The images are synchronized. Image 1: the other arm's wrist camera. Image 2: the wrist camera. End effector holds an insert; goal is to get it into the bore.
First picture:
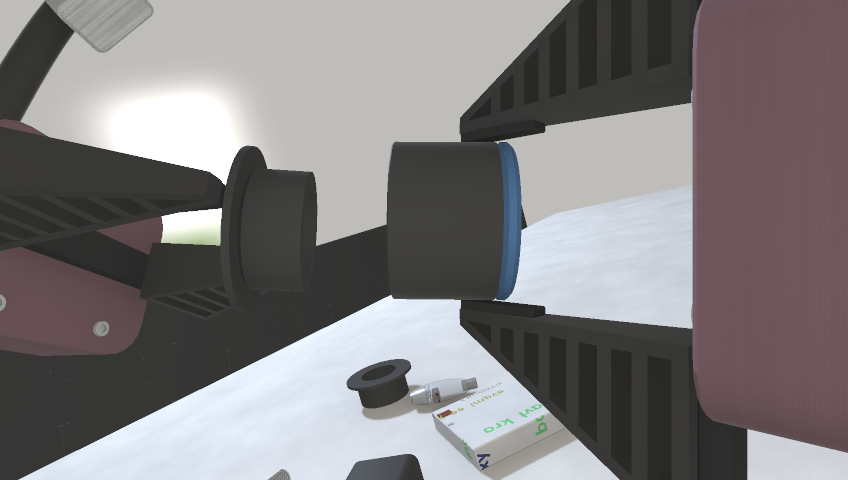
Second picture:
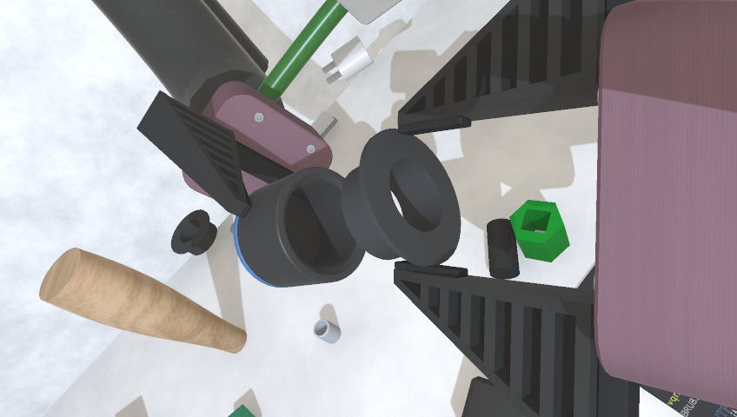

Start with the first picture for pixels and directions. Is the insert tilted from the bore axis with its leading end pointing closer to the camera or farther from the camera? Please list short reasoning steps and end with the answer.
Leading end at [309, 231]
10 mm back along its center line: [274, 230]
If it were straight, that would be at [275, 231]
The difference has a component of 1.5 px closer to the camera
At about 1.15 px/mm, that's 1.5 / 1.15 = 1.3 mm
Its rear end leans asin(1.3 / 10) = 7° that way, so its leading end points farther from the camera
Final answer: farther
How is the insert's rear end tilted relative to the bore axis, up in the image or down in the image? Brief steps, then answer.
Leading end at [309, 231]
10 mm back along its center line: [274, 230]
If it were straight, that would be at [275, 231]
The difference has a component of 1.6 px up in the image
At about 3.46 px/mm, that's 1.6 / 3.46 = 0.5 mm
Its rear end leans asin(0.5 / 10) = 3° that way, so its leading end points down in the image
Final answer: up
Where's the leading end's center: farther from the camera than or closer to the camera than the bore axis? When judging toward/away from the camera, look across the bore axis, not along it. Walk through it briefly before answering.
The first picture: leading end at [309, 231], bore at [394, 220]
The second picture: leading end at [378, 211], bore at [327, 223]
Let g be the gap along the axis, d the offset away from the first picture's camera, and s the offset downward in the first picture
s ≈ 3.3 mm
In the first picture it looks 24.5 mm out along the axis: 1.0 g - 0.08 d = 24.5
In the second picture it looks 0.8 mm across the axis (down is positive): 0.82 d + 0.57 s = 0.8
Solving: g = 24.4 mm, d = -1.3 mm
Final answer: closer
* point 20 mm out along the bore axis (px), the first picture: [326, 220]
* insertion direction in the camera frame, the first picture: [1.00, 0.01, -0.02]
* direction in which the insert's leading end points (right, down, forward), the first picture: [0.99, 0.05, 0.11]
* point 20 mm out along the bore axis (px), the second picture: [362, 213]
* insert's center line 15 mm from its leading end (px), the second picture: [410, 197]
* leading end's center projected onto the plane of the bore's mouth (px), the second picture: [334, 223]
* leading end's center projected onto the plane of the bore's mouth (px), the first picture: [393, 232]
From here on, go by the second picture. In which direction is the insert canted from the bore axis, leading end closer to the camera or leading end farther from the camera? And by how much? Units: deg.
closer, 2 degrees
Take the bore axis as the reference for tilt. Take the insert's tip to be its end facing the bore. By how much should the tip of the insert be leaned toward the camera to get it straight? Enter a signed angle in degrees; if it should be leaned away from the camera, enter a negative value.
-2°
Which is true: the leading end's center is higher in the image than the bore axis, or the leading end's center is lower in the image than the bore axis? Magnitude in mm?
lower, 0.8 mm
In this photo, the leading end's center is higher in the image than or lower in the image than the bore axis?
lower
